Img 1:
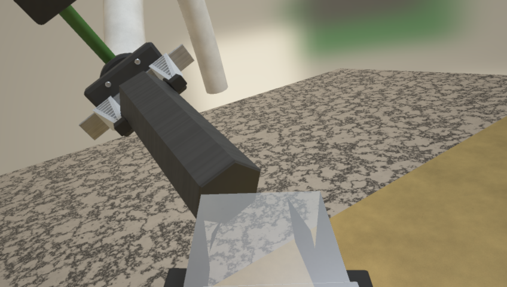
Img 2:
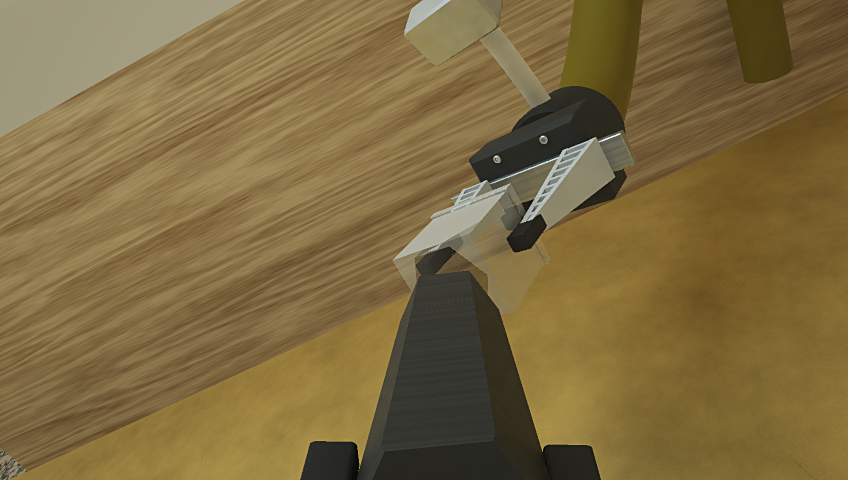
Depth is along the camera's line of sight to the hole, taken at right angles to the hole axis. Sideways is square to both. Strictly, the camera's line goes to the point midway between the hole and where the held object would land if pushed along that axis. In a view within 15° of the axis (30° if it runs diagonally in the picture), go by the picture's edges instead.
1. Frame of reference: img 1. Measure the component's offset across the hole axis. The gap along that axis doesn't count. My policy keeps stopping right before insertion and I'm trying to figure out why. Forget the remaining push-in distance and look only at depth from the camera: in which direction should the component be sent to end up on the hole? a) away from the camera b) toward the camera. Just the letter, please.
b

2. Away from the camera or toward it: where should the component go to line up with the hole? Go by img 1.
Toward it

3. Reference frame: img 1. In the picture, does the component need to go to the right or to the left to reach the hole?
It needs to go to the right.

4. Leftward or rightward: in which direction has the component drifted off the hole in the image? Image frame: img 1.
Leftward

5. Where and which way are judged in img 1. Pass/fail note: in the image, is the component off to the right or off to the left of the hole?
Off to the left

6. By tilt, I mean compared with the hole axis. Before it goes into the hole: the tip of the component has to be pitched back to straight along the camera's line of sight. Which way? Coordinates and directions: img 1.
Toward the lens

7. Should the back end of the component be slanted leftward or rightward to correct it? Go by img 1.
It should be slanted rightward.

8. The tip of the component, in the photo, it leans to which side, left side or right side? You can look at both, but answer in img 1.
right
